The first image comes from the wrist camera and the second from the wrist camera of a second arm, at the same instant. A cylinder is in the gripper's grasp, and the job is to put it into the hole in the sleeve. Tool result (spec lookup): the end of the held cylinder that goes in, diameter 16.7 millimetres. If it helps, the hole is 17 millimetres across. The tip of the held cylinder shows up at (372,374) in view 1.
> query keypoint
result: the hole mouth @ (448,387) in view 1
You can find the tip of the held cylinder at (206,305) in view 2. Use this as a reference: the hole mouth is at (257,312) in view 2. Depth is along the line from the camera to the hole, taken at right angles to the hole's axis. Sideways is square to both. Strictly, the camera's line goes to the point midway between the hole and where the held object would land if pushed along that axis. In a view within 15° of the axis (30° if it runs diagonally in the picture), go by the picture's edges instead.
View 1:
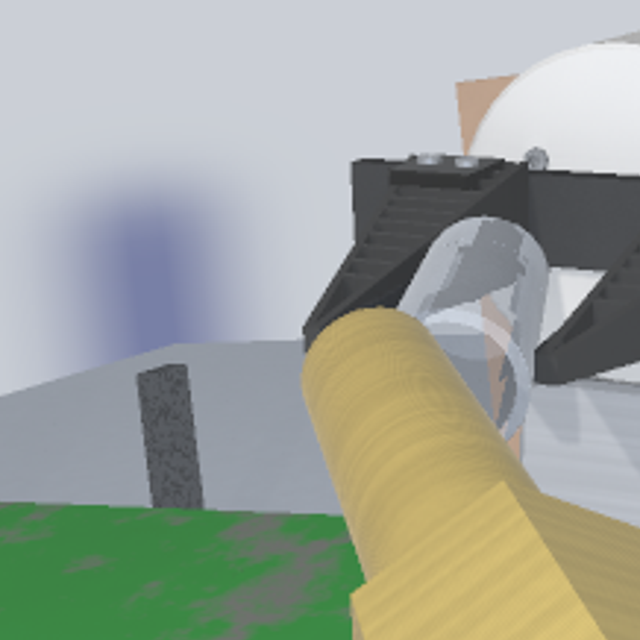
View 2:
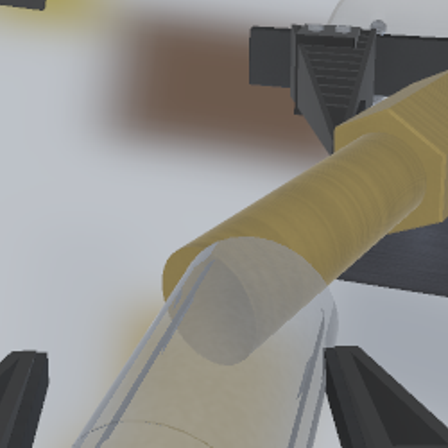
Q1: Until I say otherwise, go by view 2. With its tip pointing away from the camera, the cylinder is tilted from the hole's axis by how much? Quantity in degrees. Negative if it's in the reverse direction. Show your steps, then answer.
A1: Tip at (206,305)
50 mm back along its center line: (373,182)
If it were straight, that would be at (281,168)
The difference has a component of 37.8 px towards the camera
At about 4.68 px/mm, that's 37.8 / 4.68 = 8.1 mm
Its back end leans asin(8.1 / 50) = 9° that way, so its tip points away from the camera
So: 9
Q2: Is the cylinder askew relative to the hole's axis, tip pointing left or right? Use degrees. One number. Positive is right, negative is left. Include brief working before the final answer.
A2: Tip at (206,305)
50 mm back along its center line: (373,182)
If it were straight, that would be at (281,168)
The difference has a component of 86.9 px right
At about 5.27 px/mm, that's 86.9 / 5.27 = 16.5 mm
Its back end leans asin(16.5 / 50) = 19° that way, so its tip points left
So: -19
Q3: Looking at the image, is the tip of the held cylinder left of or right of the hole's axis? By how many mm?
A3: 6.2 mm left
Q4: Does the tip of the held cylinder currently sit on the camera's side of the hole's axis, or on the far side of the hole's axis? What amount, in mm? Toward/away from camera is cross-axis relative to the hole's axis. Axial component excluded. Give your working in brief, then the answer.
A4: View 2: tip at (206,305), hole at (257,312)
View 1: tip at (372,374), hole at (448,387)
Let g be the gap along the axis, d the offset away from view 2's camera, and s the offset to the right in view 2
s ≈ -6.2 mm
In view 2 it looks -2.4 mm out along the axis: 0.58 g - 0.81 d - 0.04 s = -2.4
In view 1 it looks -9.0 mm across the axis (right is positive): -0.68 d + 0.74 s = -9.0
Solving: g = 4.5 mm, d = 6.5 mm
So: 6.5 mm to the far side
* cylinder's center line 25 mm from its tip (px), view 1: (419,465)
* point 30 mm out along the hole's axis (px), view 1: (407,504)
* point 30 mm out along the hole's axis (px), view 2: (300,210)
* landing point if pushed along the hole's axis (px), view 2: (195,325)
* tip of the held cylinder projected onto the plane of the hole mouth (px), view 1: (380,360)
